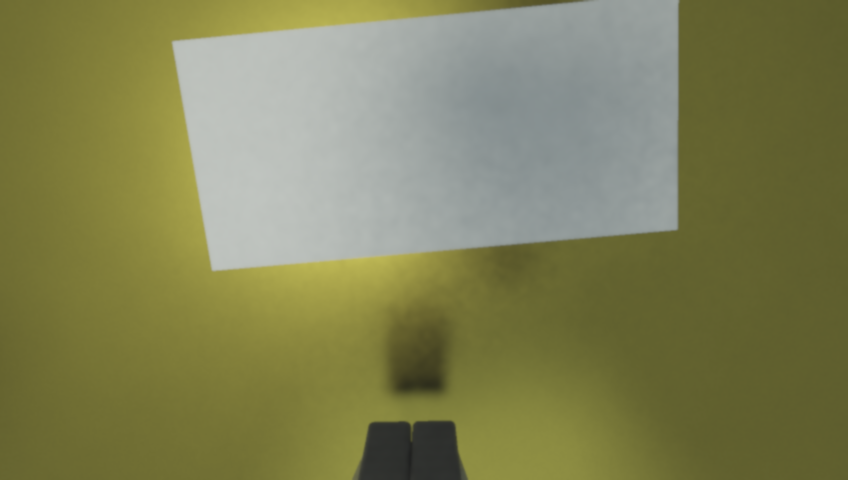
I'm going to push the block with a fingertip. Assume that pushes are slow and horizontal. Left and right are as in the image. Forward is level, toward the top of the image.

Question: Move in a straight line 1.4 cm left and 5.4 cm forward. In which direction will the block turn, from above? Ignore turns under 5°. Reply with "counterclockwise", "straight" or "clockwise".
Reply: clockwise

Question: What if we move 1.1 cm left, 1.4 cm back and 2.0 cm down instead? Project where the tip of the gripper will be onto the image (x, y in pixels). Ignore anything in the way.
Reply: [366, 462]

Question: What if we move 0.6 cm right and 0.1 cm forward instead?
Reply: [443, 456]

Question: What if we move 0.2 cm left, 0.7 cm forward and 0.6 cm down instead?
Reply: [405, 408]
